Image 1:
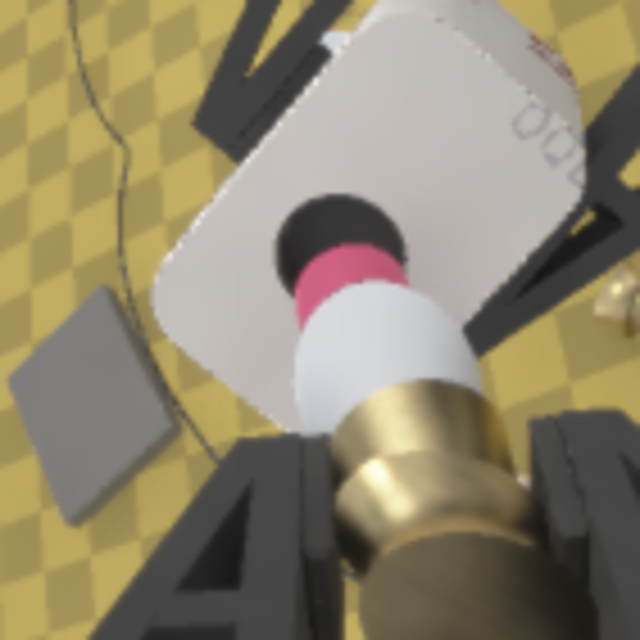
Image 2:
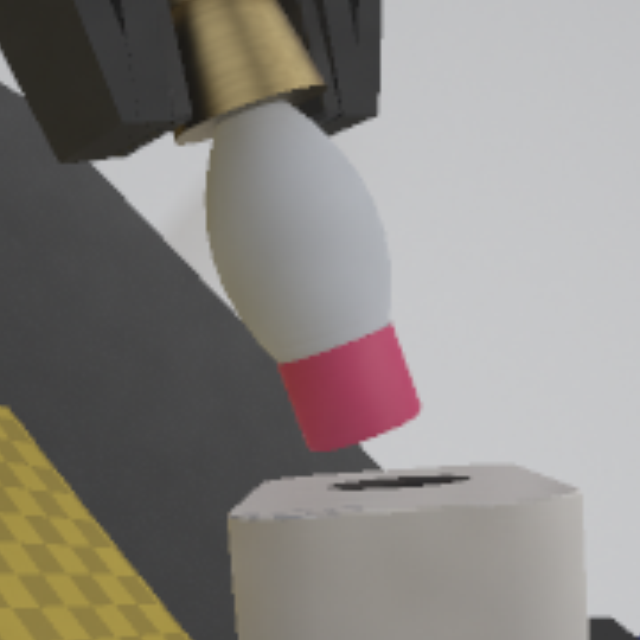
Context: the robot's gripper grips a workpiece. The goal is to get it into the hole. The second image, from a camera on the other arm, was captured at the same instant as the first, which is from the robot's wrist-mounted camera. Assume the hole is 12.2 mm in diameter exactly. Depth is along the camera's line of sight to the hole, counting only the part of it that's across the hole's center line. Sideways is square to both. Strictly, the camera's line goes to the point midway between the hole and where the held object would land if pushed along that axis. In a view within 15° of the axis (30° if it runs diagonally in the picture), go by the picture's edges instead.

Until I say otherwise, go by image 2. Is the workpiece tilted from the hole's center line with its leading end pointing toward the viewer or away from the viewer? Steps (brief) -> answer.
If it were straight, the workpiece would be seen about 89° from end-on
It's seen about 81° from end-on
Its rear end leans 89 - 81 = 8° toward the viewer, so its leading end points away from the viewer
=> away

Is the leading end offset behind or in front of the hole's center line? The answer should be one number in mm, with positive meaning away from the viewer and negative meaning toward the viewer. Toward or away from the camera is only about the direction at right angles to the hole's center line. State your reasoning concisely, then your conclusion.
Image 2: leading end at [366, 430], hole at [398, 482]
Image 1: leading end at [351, 295], hole at [340, 257]
Let g be the gap along the axis, d the offset away from image 2's camera, and s the offset to the right in image 2
s ≈ -2.6 mm
In image 2 it looks 4.9 mm out along the axis: 1.0 g + 0.07 d = 4.9
In image 1 it looks 2.9 mm out along the axis: 0.35 g + 0.88 d - 0.31 s = 2.9
Solving: g = 4.9 mm, d = 0.4 mm
=> 0.4

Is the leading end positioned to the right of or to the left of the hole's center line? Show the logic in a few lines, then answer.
Leading end at [366, 430], hole at [398, 482]
Gap along the axis ≈ 4.9 mm
Pushed straight in, it lands at [369, 483]
Its miss has a component of 29.0 px to the left
Scale that way ≈ 10.99 px/mm
Offset = 29.0 / 10.99 = 2.6 mm
=> left
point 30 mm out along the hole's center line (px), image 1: [287, 382]
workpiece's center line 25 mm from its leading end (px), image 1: [403, 426]
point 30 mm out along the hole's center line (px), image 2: [376, 156]
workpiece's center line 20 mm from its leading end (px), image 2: [290, 222]
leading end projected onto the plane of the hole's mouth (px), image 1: [357, 278]

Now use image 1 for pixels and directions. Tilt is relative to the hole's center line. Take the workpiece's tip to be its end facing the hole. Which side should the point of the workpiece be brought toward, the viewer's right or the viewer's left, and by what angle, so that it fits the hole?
The viewer's right, 17°
